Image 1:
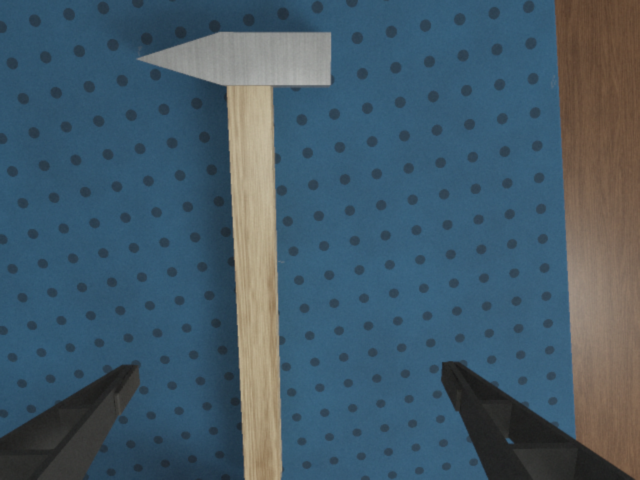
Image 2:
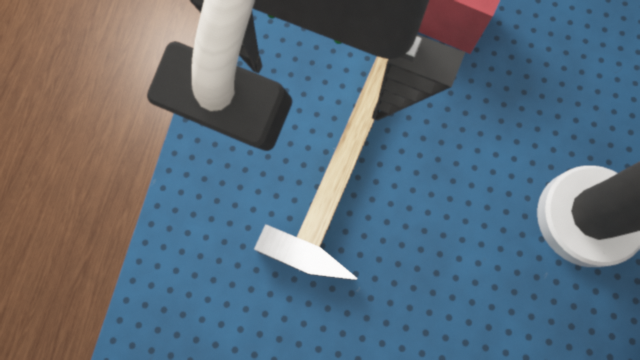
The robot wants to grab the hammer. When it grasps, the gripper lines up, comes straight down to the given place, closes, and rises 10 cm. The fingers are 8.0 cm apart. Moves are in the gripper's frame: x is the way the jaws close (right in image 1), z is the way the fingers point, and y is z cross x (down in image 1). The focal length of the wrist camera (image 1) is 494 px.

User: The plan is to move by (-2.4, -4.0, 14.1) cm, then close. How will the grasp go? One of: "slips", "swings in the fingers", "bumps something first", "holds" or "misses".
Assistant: holds

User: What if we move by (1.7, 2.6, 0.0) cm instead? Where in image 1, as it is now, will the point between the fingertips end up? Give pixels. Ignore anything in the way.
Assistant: (352, 457)

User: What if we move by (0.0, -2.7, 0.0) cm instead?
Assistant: (289, 274)

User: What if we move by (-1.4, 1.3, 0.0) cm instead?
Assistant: (240, 417)
